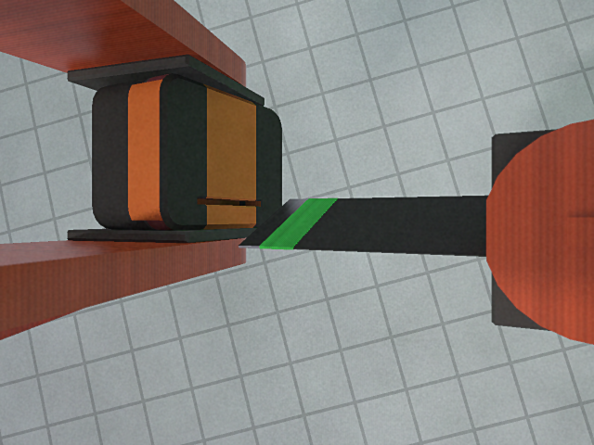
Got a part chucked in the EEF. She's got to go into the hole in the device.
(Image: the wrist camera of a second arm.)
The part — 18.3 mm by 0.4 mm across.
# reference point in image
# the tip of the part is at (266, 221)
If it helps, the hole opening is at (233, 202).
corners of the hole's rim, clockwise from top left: (198, 197), (261, 201), (261, 206), (198, 204)
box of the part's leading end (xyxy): [239, 199, 289, 246]
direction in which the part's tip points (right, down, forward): [-0.88, 0.00, 0.48]
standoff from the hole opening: 7.1 mm
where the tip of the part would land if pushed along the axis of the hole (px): (233, 221)
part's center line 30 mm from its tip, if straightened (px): (442, 222)
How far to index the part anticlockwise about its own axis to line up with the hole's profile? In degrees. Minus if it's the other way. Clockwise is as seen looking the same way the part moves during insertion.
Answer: -26
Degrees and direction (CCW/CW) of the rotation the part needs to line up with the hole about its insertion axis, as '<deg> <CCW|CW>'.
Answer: 26 CW
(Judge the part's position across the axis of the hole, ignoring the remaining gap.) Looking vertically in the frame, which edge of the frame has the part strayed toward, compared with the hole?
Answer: The bottom edge
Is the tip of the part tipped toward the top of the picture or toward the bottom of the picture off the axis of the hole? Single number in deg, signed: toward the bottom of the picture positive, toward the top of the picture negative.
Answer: 0
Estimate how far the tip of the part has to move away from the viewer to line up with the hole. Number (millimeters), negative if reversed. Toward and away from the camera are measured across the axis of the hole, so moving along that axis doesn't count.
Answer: -0.1
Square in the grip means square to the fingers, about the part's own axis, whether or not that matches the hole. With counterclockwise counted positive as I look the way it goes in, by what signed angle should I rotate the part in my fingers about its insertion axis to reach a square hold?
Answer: -26°
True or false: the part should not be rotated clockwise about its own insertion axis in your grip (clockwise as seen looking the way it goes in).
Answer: False
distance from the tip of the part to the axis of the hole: 3.4 mm
